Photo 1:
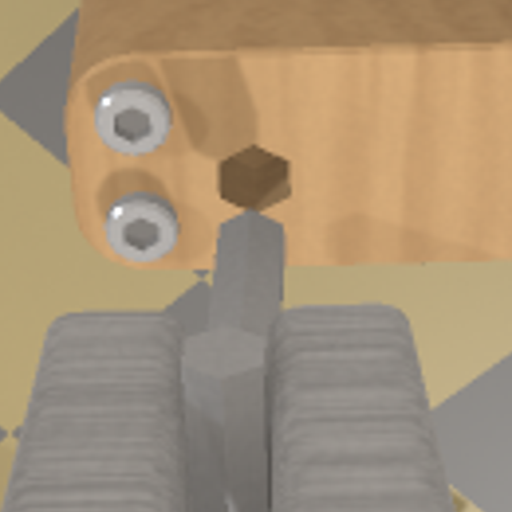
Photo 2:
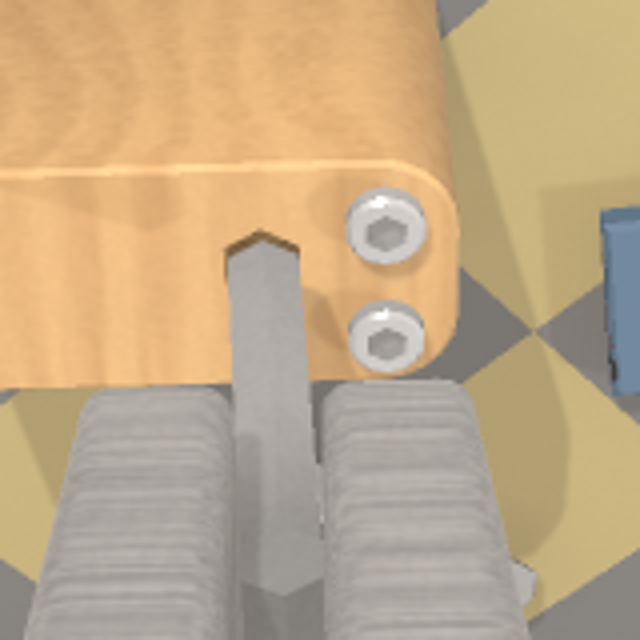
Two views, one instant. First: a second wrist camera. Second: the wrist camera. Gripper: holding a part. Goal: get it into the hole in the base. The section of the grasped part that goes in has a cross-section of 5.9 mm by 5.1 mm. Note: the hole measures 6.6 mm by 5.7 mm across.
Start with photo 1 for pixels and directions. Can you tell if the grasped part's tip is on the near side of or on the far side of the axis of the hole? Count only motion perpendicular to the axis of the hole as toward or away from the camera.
Far side

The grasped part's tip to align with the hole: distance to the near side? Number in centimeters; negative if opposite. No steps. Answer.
0.27

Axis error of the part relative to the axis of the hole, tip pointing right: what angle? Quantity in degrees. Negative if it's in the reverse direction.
3

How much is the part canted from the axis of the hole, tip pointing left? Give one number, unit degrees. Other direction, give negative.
-3

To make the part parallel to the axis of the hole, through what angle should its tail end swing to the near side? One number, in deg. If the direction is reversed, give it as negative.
-2

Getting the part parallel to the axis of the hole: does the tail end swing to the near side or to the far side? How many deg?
Far side, 2°

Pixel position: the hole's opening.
(254, 180)

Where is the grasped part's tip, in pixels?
(252, 238)

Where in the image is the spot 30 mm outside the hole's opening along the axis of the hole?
(256, 410)

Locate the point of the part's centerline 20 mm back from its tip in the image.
(240, 383)

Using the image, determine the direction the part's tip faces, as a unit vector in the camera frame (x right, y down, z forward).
[0.04, -0.60, 0.80]

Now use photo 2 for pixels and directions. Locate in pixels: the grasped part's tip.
(263, 270)

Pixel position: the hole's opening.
(262, 265)

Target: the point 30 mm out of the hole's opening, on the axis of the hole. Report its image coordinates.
(257, 536)

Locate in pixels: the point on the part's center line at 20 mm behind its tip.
(275, 456)

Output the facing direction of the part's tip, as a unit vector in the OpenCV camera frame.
[-0.06, -0.70, 0.72]

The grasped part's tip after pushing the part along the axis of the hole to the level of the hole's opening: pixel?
(264, 235)

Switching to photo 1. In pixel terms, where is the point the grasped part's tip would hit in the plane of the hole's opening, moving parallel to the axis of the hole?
(252, 208)
